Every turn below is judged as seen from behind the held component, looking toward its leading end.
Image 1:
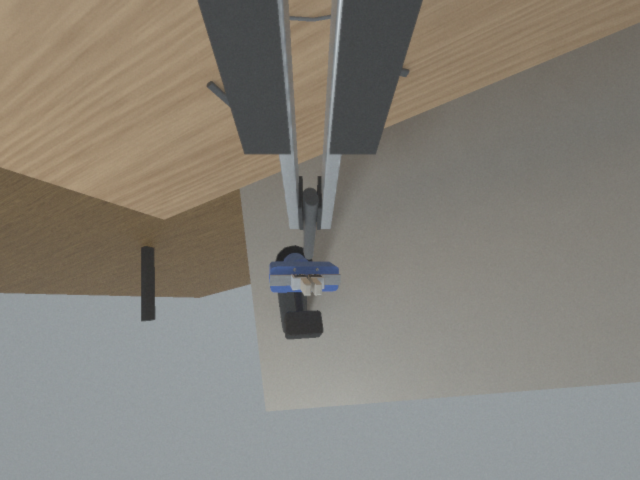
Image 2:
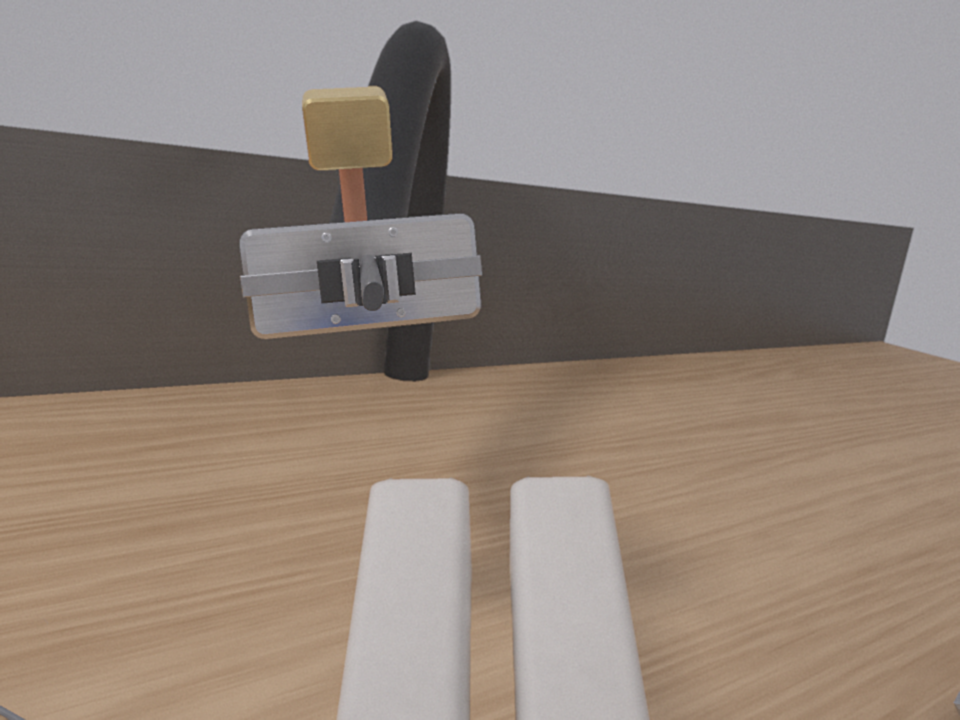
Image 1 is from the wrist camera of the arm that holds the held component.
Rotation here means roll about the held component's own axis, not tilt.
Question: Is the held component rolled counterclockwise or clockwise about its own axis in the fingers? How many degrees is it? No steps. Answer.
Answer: Counterclockwise, 13°
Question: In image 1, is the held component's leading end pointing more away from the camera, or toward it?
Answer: Away
